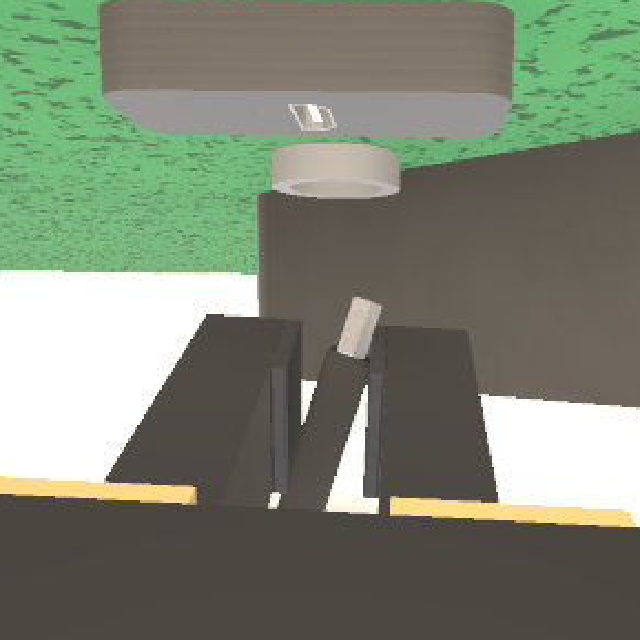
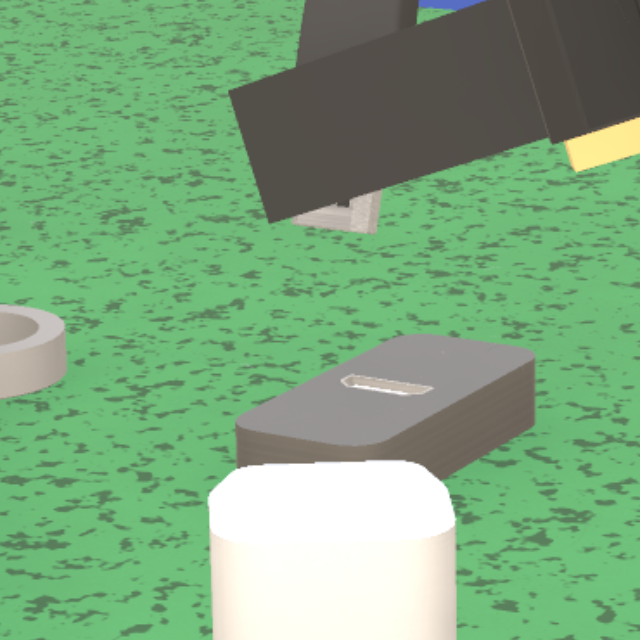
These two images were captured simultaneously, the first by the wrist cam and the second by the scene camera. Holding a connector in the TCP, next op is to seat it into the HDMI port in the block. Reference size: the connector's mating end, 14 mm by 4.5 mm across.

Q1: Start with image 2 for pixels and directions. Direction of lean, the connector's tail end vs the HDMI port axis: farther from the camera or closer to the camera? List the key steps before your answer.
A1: If it were straight, the connector would be seen about 75° from end-on
It's seen about 91° from end-on
Its tail end leans 91 - 75 = 16° farther from the camera, so its tip points closer to the camera
Answer: farther

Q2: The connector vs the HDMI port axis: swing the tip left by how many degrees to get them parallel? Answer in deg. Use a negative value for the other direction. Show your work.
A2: Tip at (330, 229)
30 mm back along its center line: (356, 37)
If it were straight, that would be at (326, 39)
The difference has a component of 30.0 px right
At about 6.51 px/mm, that's 30.0 / 6.51 = 4.6 mm
Its tail end leans asin(4.6 / 30) = 9° that way, so its tip points left
Answer: -9

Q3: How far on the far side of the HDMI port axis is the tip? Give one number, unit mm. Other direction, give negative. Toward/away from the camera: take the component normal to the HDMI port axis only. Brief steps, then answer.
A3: Image 2: tip at (330, 229), HDMI port at (383, 386)
Image 1: tip at (369, 301), HDMI port at (314, 117)
Let g be the gap along the axis, d the offset away from image 2's camera, and s the offset to the right in image 2
s ≈ -7.9 mm
In image 2 it looks 24.7 mm out along the axis: 0.95 g + 0.3 d = 24.7
In image 1 it looks 8.6 mm across the axis (right is positive): -0.79 d - 0.61 s = 8.6
Solving: g = 27.5 mm, d = -4.8 mm
Answer: -4.8

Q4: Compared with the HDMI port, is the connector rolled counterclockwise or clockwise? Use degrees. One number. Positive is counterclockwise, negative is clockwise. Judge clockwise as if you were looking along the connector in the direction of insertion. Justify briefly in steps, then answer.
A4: Across its tip, its midline runs from (292, 224) to (368, 233)
Matched to the HDMI port, that would run from (292, 224) to (369, 233)
So it's rolled about 2° clockwise
Answer: -2
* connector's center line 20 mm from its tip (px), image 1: (331, 416)
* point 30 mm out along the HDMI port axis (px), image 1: (315, 316)
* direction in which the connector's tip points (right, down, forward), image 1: [0.32, -0.94, -0.15]
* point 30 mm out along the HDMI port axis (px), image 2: (380, 203)
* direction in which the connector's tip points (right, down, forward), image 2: [-0.13, 0.99, 0.06]
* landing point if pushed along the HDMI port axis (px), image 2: (333, 396)
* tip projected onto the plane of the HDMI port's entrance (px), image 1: (369, 125)

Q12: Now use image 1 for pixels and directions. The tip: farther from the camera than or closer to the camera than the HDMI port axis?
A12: farther

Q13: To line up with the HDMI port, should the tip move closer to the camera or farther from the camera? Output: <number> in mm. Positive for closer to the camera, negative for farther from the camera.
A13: +3.6
